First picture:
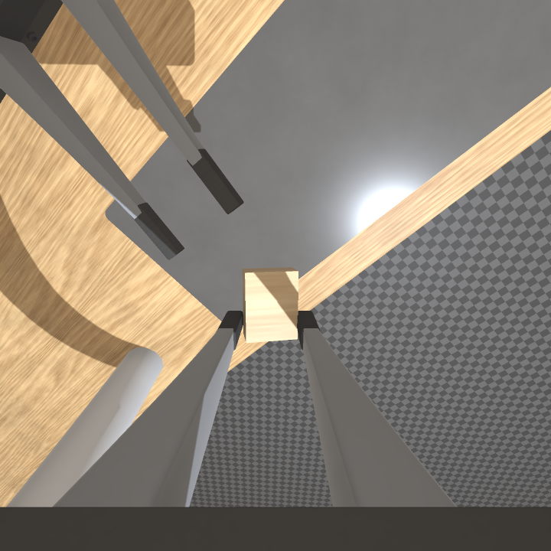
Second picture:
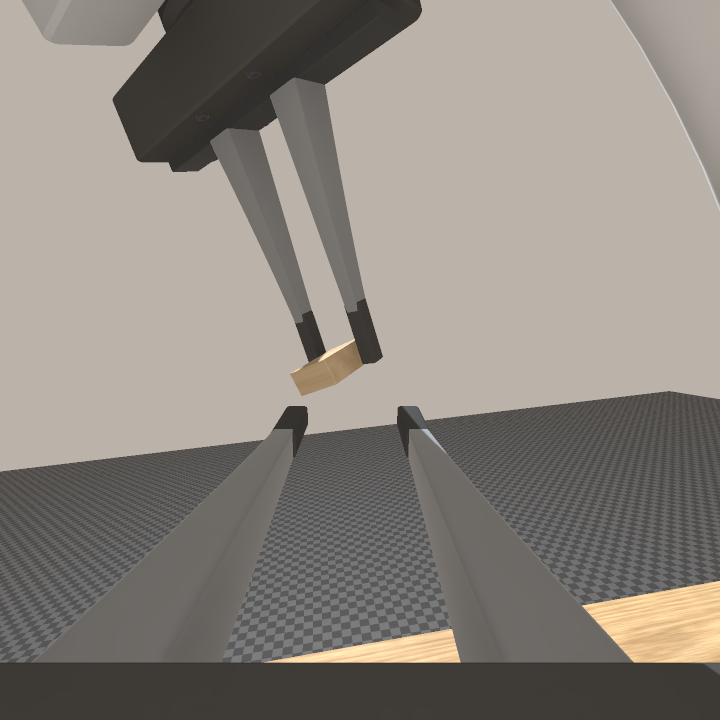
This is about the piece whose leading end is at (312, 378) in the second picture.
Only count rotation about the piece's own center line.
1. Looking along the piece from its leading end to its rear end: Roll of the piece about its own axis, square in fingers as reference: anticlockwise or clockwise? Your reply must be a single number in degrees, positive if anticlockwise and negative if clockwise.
12
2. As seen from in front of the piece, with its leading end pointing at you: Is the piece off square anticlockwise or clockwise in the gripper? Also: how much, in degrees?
anticlockwise, 12 degrees
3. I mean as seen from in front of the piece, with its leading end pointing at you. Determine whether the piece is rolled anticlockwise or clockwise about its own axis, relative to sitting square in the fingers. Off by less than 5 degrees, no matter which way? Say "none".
anticlockwise
